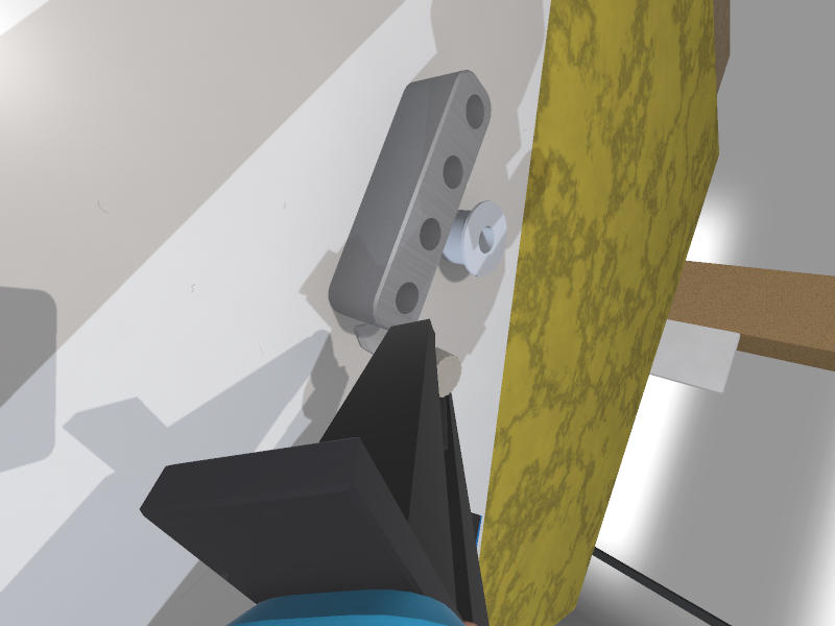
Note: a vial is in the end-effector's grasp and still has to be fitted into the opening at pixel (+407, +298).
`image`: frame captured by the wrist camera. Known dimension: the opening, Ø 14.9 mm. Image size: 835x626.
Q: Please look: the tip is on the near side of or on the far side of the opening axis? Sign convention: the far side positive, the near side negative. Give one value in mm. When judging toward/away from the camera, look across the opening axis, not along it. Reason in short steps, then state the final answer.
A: Tip at (356, 328), opening at (407, 298)
Gap along the axis ≈ 0.2 mm
Pushed straight in, it lands at (355, 328)
Its miss has a component of 40.3 px to the near side
Scale that way ≈ 1.65 px/mm
Offset = 40.3 / 1.65 = 24.4 mm
Answer: -24.4

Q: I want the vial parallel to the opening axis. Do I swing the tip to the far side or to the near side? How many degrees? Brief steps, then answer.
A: If it were straight, the vial would be seen about 42° from end-on
It's seen about 39° from end-on
Its rear end leans 42 - 39 = 3° to the near side, so its tip points to the far side
Answer: 3 degrees to the near side

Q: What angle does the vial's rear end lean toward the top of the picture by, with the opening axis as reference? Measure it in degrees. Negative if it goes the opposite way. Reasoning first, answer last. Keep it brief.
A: Tip at (356, 328)
50 mm back along its center line: (442, 374)
If it were straight, that would be at (451, 363)
The difference has a component of 12.4 px toward the bottom of the picture
At about 3.08 px/mm, that's 12.4 / 3.08 = 4.0 mm
Its rear end leans asin(4.0 / 50) = 5° that way, so its tip points toward the top of the picture
Answer: -5

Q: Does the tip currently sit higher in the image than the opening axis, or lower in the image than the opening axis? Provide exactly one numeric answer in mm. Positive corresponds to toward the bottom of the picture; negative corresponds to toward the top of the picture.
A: 18.9

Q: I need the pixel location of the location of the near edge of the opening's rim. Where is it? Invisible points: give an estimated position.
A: (396, 294)

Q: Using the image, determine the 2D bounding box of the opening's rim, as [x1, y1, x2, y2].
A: [395, 282, 418, 314]

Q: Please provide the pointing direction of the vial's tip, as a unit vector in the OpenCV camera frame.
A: [-0.66, -0.27, 0.70]

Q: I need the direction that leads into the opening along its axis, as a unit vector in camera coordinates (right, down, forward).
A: [-0.73, -0.21, 0.65]
